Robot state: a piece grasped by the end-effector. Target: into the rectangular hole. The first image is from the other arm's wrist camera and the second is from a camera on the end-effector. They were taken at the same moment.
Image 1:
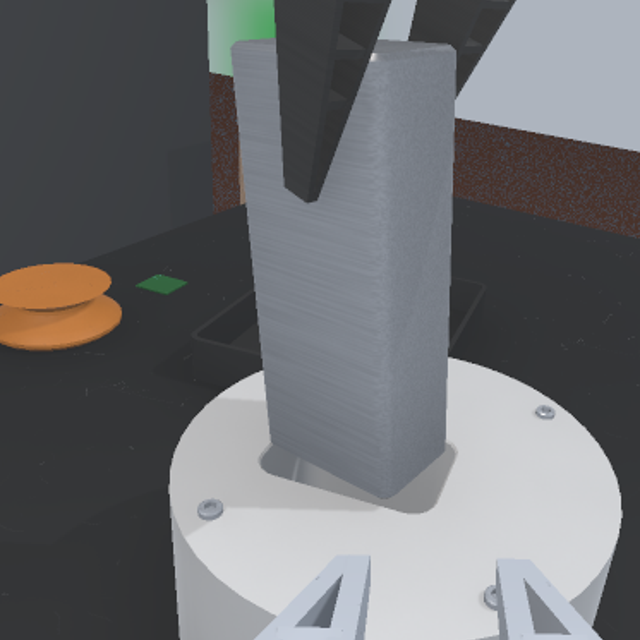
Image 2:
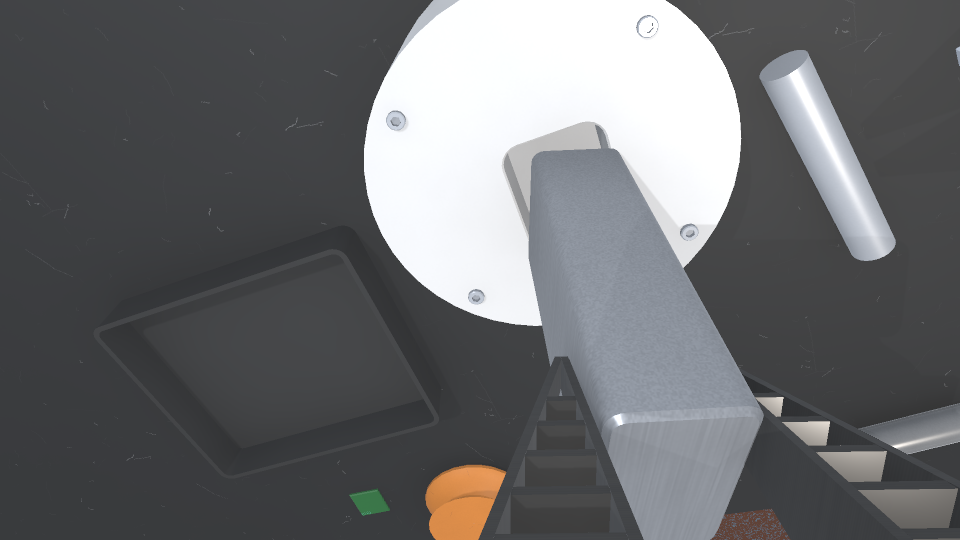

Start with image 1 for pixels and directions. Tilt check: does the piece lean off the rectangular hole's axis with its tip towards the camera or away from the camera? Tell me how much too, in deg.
0°
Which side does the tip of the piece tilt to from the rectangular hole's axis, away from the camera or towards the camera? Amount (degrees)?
0°
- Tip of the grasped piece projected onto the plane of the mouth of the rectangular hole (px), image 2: x=570, y=205
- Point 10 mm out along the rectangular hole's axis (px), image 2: x=573, y=215
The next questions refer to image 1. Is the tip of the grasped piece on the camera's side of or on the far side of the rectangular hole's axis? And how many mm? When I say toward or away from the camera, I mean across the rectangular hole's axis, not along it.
Far side, 0.4 mm
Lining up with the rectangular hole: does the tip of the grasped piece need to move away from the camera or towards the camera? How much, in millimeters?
Towards, 0.4 mm
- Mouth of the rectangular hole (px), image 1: x=361, y=454
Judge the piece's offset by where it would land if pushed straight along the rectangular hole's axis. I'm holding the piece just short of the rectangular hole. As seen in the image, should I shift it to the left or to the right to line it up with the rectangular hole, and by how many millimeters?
To the right, 1.2 mm
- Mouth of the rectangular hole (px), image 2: x=569, y=201
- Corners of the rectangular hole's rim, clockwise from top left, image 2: x=498, y=153, x=600, y=117, x=634, y=245, x=542, y=273
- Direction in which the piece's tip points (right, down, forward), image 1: [-0.01, 0.90, 0.43]
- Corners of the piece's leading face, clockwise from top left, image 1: x=271, y=442, x=333, y=402, x=444, y=450, x=386, y=501
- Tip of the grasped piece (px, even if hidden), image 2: x=571, y=208
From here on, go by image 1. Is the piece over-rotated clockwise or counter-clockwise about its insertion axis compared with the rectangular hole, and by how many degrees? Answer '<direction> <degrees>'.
clockwise 19
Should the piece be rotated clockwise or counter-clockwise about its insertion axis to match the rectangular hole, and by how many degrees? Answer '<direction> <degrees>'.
counter-clockwise 19
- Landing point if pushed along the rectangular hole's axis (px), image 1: x=356, y=453
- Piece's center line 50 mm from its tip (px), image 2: x=605, y=308
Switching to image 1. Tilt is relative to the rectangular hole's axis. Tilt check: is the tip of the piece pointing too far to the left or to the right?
right
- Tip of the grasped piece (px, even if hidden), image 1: x=357, y=446
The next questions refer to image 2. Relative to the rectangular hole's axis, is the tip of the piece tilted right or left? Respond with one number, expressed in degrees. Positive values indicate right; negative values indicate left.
-1
